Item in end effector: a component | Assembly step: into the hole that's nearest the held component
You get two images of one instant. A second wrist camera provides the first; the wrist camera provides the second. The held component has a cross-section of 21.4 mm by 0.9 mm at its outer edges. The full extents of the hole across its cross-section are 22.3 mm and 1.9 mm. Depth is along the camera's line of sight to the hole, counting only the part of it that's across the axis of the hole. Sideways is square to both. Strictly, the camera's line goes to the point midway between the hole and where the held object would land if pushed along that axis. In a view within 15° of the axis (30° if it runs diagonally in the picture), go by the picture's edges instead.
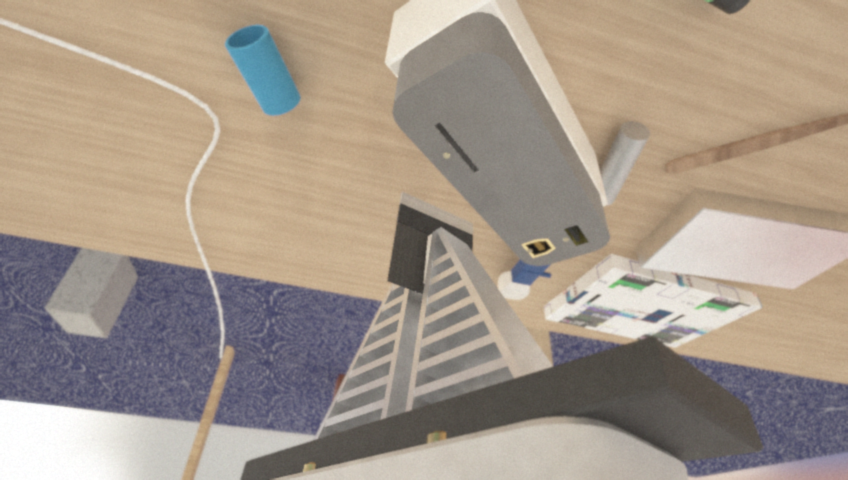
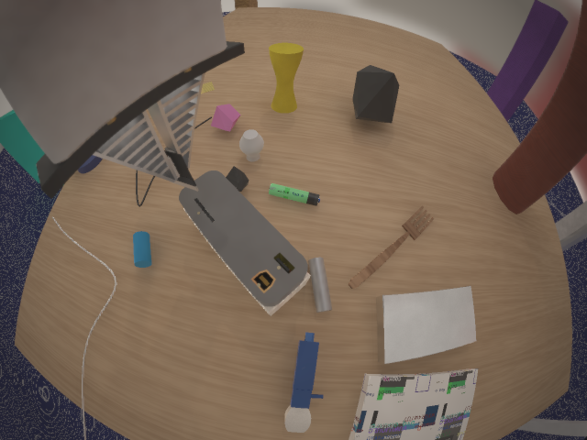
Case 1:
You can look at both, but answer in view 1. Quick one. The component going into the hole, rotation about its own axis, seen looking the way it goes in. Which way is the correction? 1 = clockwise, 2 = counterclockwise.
1

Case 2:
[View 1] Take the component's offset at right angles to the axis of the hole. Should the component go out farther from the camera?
Yes

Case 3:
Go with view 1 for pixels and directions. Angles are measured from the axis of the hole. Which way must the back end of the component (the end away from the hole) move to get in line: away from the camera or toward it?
Away from the camera

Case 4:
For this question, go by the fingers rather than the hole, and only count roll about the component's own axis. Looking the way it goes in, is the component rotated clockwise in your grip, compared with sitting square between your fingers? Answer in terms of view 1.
No

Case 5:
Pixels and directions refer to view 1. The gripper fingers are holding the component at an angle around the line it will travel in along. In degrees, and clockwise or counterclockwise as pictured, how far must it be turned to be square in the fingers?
13 degrees, clockwise

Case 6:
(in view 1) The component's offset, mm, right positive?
-5.1 mm

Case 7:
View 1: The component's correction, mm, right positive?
5.1 mm

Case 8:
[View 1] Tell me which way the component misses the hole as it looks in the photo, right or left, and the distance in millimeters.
Left, 5.1 millimeters
